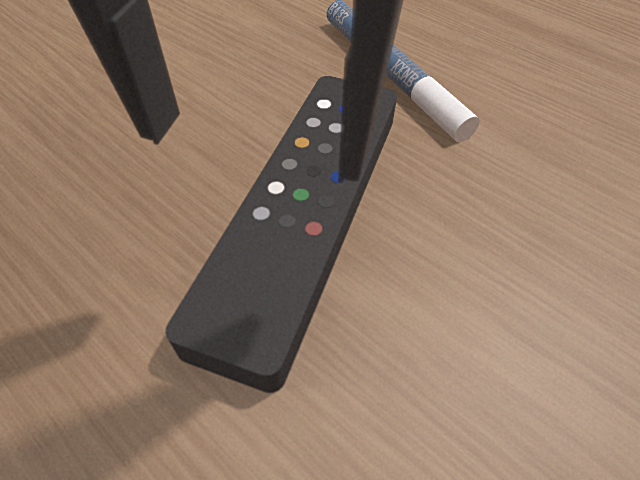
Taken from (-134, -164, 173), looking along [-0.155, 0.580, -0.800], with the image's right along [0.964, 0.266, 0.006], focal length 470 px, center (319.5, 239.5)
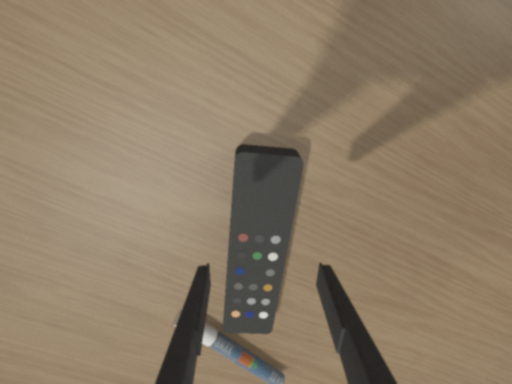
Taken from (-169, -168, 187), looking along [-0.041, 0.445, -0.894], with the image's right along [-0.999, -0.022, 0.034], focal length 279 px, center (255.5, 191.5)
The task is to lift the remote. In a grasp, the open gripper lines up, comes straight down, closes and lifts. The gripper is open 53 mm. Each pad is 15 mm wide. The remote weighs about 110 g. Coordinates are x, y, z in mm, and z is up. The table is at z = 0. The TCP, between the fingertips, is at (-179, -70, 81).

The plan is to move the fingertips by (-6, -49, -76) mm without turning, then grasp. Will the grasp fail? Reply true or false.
true

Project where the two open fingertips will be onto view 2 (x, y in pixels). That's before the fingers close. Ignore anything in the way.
(228, 135) and (308, 136)

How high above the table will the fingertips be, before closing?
5 mm

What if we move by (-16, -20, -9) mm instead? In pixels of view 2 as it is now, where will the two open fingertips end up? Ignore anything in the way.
(242, 231) and (348, 231)

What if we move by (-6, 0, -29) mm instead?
(225, 239) and (315, 239)
